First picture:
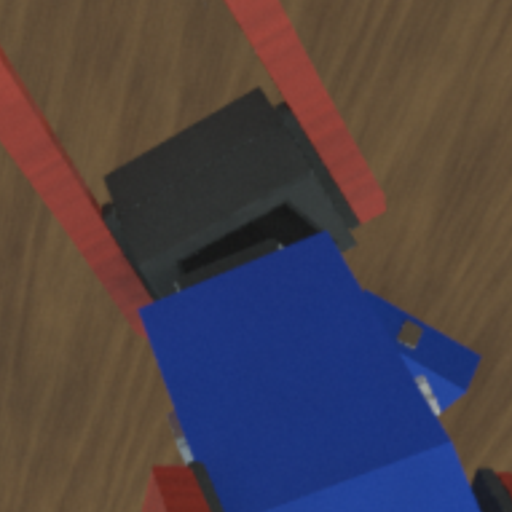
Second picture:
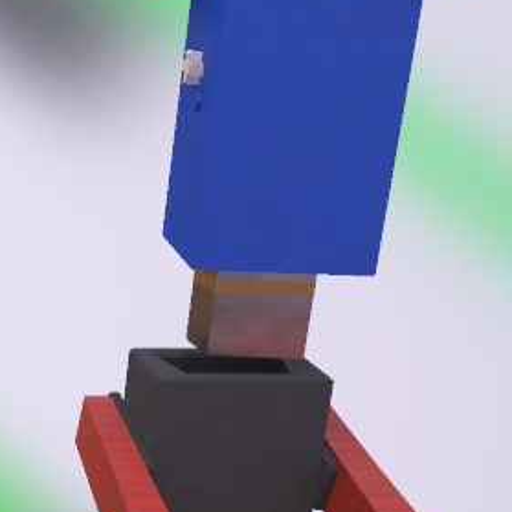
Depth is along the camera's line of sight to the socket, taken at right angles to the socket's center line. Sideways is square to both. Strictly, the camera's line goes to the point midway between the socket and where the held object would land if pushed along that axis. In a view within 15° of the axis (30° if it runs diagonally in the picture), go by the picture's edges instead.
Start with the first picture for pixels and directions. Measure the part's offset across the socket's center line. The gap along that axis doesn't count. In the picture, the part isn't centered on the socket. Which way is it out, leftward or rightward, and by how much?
Leftward, 2.3 mm
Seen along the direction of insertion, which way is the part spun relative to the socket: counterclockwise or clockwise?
It's spun clockwise.
